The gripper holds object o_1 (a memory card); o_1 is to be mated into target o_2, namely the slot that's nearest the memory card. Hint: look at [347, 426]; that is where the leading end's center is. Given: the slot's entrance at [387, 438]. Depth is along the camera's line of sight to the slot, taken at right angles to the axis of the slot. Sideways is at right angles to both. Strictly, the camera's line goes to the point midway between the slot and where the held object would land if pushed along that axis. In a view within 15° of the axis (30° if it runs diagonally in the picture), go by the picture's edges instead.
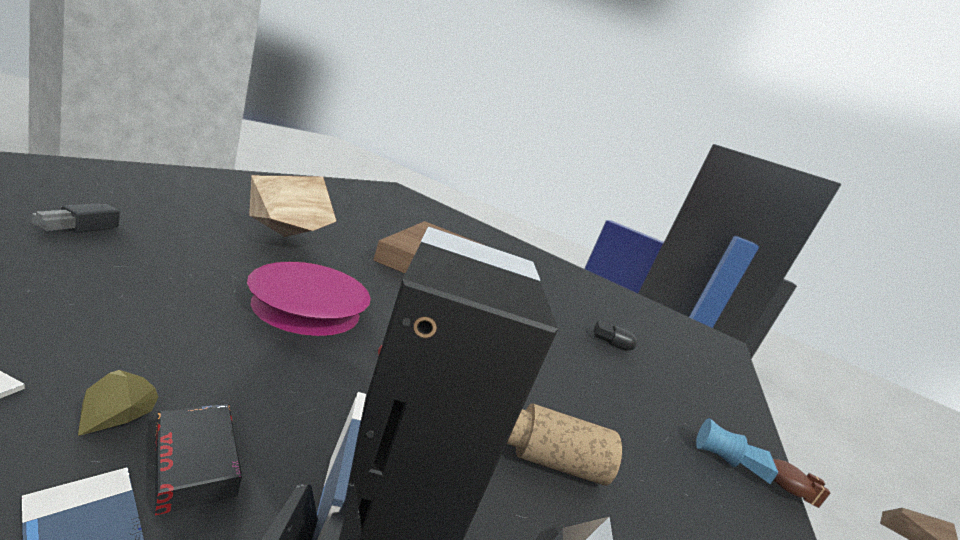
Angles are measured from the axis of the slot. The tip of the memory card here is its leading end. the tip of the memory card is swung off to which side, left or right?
left
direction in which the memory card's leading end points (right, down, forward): [-0.12, -0.38, 0.92]
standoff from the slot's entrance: 1.4 mm
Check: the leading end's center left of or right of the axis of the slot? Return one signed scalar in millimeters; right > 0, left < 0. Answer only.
-11.2
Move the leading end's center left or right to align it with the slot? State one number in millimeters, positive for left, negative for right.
-11.2
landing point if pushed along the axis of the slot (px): [349, 423]
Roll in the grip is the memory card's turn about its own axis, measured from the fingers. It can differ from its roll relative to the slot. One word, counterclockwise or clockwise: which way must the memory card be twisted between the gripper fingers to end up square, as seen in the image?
counterclockwise
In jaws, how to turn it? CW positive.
-25.4°
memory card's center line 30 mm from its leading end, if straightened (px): [304, 524]
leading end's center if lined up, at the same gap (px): [386, 441]
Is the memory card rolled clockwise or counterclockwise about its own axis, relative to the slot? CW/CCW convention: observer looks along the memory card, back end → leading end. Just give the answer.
clockwise
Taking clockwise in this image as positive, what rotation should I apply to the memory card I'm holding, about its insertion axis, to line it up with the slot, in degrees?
-4.4°
